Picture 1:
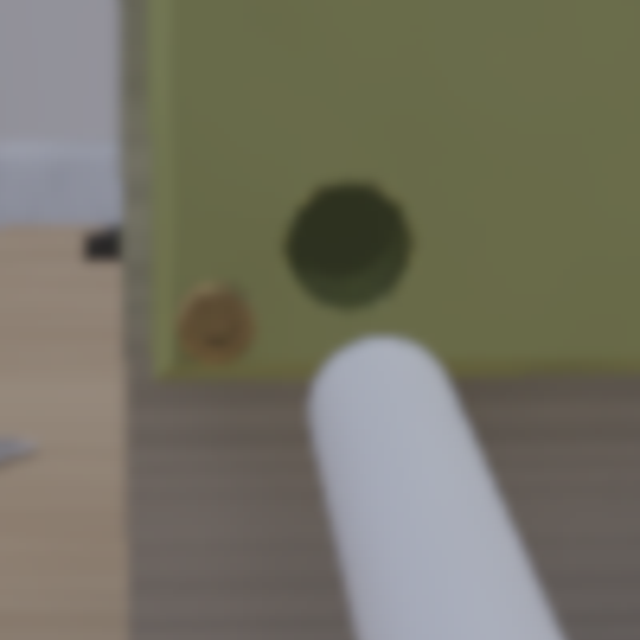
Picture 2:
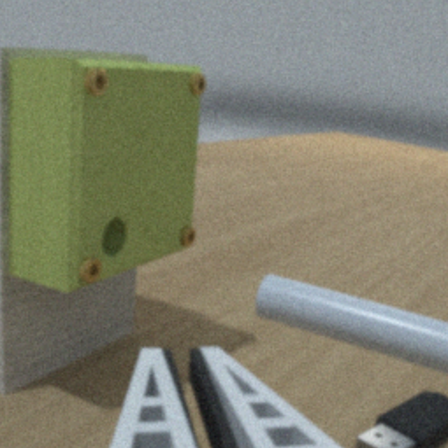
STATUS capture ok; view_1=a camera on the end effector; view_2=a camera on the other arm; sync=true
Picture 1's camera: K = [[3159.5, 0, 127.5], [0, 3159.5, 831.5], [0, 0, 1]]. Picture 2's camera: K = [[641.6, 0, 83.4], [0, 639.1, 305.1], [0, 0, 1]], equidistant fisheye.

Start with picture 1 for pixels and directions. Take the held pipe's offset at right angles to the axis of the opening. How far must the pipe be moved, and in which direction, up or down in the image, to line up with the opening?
4.7 mm up
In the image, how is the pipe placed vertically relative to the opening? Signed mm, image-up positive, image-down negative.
-4.7 mm
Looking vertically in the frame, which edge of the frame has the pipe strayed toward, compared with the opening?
The bottom edge
